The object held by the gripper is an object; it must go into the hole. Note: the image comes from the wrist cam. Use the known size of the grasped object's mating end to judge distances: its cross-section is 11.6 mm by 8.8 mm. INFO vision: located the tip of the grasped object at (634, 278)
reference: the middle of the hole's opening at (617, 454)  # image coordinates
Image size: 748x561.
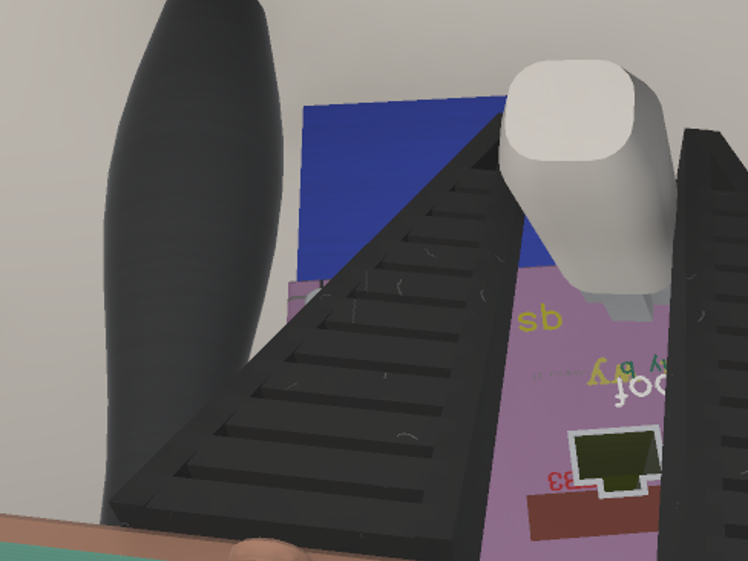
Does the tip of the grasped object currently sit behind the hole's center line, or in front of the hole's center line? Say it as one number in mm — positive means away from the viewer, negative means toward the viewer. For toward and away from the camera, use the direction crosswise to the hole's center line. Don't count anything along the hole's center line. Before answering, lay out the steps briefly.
Leading end at (634, 278), hole at (617, 454)
Gap along the axis ≈ 35.7 mm
Pushed straight in, it lands at (610, 414)
Its miss has a component of 38.6 px away from the viewer
Scale that way ≈ 6.06 px/mm
Offset = 38.6 / 6.06 = 6.4 mm
So: 6.4

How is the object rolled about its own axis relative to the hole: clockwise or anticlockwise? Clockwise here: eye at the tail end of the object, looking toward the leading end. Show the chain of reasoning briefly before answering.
Across its leading end, its midline runs from (588, 277) to (681, 279)
Matched to the hole, that would run from (589, 286) to (681, 270)
So it's rolled about 11° clockwise
So: clockwise

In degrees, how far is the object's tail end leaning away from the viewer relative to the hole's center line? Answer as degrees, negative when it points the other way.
-22

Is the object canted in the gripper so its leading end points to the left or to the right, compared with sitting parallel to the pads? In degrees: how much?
right, 9°

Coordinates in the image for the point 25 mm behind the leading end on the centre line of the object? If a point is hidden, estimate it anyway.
(610, 216)

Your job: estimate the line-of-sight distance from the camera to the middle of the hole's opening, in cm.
16.7 cm

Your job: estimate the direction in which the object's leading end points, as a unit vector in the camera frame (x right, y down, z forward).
[0.20, 0.29, 0.94]

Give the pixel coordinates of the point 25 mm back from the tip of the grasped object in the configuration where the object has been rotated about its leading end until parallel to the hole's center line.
(658, 144)

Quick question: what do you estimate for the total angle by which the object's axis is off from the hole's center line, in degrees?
23°
